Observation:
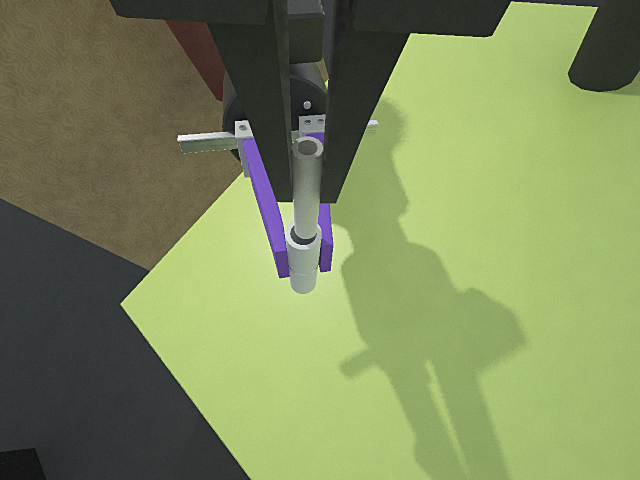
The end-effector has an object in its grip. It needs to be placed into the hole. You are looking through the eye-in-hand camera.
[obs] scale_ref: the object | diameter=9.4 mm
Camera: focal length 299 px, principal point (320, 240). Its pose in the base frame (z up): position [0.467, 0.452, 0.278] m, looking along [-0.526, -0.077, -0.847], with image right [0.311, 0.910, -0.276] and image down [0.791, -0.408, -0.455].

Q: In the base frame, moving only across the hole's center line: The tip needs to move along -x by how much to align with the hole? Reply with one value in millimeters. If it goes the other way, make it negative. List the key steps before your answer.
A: Move right ≈ -0.9 mm, along [0.29, 0.90, -0.33]
Move farther from the camera ≈ -1.4 mm, along [-0.95, 0.31, 0.00]
x: -0.9 × 0.29 + -1.4 × -0.95 = 1.1 mm
=> -1.1

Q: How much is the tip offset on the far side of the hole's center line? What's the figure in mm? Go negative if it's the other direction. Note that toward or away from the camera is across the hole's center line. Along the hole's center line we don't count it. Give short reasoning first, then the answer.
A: Tip at (305, 229), hole at (303, 233)
Gap along the axis ≈ 1.1 mm
Pushed straight in, it lands at (305, 230)
Its miss has a component of 2.9 px farther from the camera
Scale that way ≈ 2.06 px/mm
Offset = 2.9 / 2.06 = 1.4 mm
=> 1.4

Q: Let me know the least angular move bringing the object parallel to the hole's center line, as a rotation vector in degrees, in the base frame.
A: [0, 0, 0]

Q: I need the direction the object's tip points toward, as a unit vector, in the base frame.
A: [-0.10, -0.31, -0.95]

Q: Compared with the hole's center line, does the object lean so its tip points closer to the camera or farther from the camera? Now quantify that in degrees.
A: 0°

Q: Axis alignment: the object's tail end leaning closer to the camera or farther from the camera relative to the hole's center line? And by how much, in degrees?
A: 0°

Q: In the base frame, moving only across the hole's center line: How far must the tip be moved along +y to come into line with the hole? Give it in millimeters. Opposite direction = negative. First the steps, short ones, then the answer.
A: Move right ≈ -0.9 mm, along [0.29, 0.90, -0.33]
Move farther from the camera ≈ -1.4 mm, along [-0.95, 0.31, 0.00]
y: -0.9 × 0.9 + -1.4 × 0.31 = -1.2 mm
=> -1.2

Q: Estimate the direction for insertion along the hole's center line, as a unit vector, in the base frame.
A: [-0.10, -0.31, -0.95]

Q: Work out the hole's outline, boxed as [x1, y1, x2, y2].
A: [290, 222, 316, 245]

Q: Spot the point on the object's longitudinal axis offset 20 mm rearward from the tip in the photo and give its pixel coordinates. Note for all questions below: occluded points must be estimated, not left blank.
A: (306, 200)

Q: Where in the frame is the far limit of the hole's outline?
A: (303, 222)

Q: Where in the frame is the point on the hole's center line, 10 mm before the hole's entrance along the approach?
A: (303, 220)

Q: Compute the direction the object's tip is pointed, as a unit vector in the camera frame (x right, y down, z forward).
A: [-0.05, 0.48, 0.88]

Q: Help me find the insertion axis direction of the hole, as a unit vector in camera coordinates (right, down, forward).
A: [-0.05, 0.48, 0.88]

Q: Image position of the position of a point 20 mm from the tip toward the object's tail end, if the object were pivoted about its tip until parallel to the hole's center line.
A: (306, 200)
